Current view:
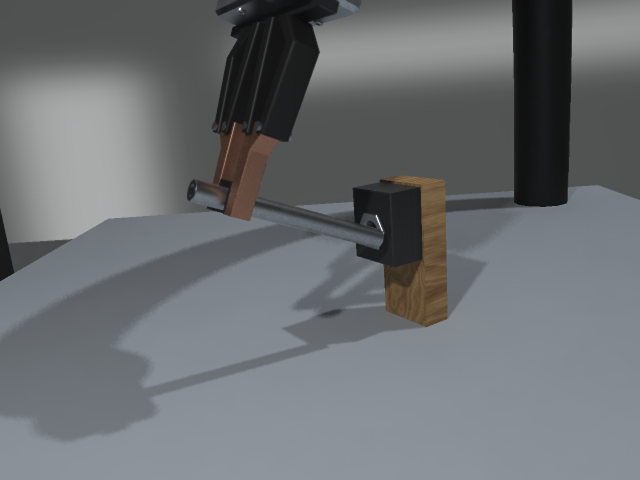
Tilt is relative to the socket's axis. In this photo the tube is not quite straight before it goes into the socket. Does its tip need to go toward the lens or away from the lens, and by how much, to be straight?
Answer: Toward the lens, 3.8°

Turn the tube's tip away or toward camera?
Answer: toward

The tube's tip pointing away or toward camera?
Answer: away

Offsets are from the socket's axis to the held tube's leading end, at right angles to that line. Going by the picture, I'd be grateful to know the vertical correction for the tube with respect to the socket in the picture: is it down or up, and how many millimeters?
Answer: Up, 5.5 mm

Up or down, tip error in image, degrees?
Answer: Down 22.7°

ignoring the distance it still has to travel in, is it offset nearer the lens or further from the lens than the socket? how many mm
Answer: nearer the lens, 11.5 mm
